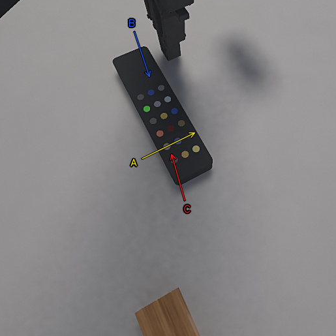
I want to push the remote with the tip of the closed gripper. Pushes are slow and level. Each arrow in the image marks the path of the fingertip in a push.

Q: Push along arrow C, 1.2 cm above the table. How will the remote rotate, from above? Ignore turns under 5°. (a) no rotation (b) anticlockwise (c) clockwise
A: a
